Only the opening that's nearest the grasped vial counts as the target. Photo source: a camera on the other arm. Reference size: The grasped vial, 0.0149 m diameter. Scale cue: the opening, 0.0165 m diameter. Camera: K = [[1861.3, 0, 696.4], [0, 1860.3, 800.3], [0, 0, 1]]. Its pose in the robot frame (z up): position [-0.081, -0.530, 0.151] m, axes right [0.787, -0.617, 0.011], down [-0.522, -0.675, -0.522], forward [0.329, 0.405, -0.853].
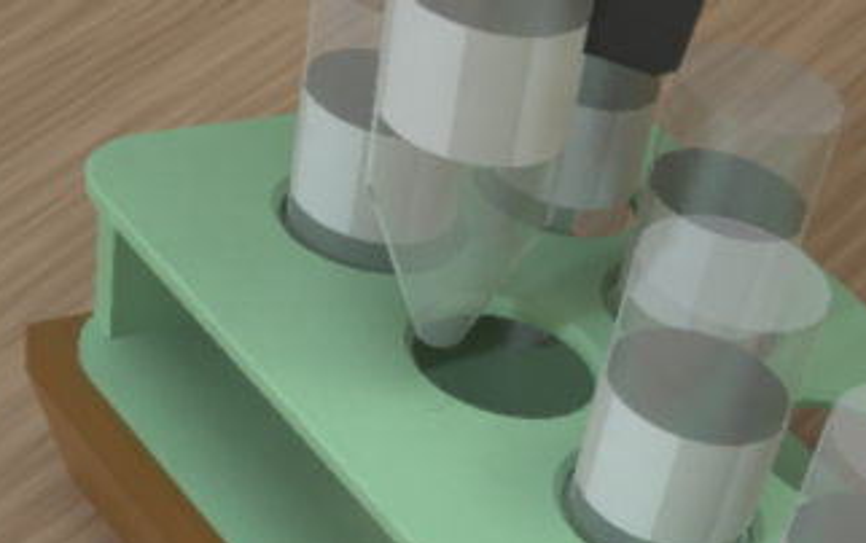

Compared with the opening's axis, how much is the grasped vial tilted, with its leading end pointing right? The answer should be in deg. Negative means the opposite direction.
1.6
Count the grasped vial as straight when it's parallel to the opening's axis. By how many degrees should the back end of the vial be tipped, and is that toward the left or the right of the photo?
1.6°, toward the right.
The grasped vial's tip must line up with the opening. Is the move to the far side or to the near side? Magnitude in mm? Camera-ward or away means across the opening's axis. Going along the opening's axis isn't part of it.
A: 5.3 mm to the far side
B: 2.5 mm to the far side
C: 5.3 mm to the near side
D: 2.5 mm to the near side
B
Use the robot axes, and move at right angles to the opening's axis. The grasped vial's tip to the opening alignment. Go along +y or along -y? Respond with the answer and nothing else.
-y
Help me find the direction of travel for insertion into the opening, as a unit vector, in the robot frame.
[-0.32, 0.00, -0.95]
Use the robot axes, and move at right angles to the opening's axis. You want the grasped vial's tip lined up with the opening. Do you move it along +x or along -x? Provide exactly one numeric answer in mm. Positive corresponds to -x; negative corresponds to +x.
-5.9
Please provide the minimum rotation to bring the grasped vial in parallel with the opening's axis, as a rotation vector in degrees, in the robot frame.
[0, 2, 0]
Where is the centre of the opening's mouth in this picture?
(507, 354)
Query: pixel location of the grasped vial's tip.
(438, 334)
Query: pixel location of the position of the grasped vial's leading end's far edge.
(441, 321)
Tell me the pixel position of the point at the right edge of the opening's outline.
(599, 377)
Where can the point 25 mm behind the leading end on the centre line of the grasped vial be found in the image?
(482, 57)
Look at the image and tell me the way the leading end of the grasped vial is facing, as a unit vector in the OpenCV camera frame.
[-0.23, 0.65, 0.72]
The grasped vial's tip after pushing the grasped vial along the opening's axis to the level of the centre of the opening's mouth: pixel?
(434, 353)
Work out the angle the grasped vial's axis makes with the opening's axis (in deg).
2.0 deg
